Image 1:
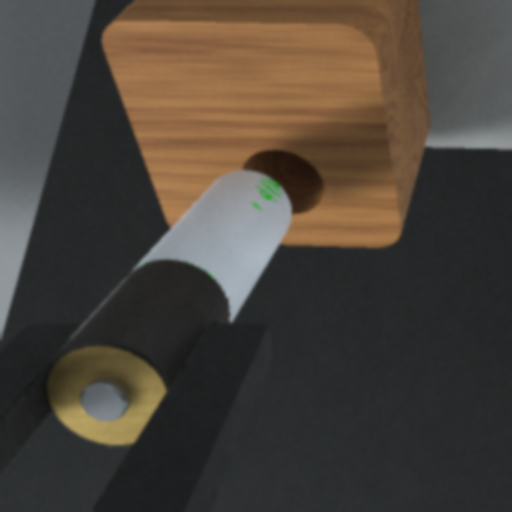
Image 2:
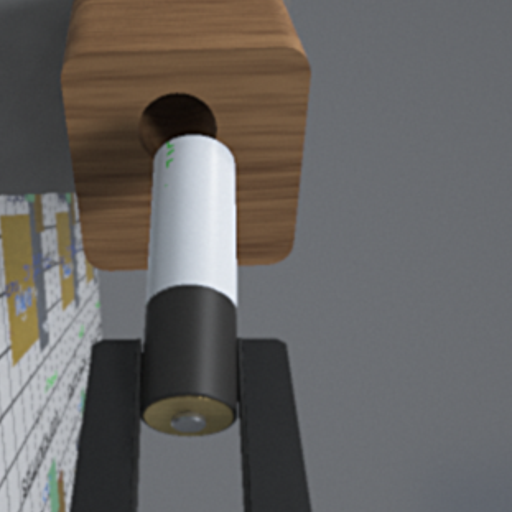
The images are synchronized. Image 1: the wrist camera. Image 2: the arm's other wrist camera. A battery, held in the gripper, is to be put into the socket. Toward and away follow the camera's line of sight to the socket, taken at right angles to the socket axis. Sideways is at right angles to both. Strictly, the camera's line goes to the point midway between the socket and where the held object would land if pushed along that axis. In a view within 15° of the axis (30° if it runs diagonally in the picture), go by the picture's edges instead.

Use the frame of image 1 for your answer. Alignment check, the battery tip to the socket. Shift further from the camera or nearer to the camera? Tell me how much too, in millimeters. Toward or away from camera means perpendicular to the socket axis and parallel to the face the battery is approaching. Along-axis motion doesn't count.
0.2 mm further
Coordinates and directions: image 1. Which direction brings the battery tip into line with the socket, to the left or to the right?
right
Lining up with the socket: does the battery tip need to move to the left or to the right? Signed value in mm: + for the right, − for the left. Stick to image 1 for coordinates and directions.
3.0
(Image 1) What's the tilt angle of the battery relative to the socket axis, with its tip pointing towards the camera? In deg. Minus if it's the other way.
-16
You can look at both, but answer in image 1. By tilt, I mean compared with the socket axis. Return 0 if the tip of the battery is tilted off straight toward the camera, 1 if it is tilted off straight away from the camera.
1
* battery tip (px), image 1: (249, 209)
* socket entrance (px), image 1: (282, 182)
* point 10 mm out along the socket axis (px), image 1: (264, 219)
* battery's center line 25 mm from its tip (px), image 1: (193, 283)
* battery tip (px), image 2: (194, 164)
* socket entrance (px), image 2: (177, 131)
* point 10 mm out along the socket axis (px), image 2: (180, 157)
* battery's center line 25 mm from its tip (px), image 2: (191, 278)
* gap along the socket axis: 9.4 mm
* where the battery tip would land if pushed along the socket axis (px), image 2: (191, 139)
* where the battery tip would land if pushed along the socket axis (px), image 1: (267, 174)
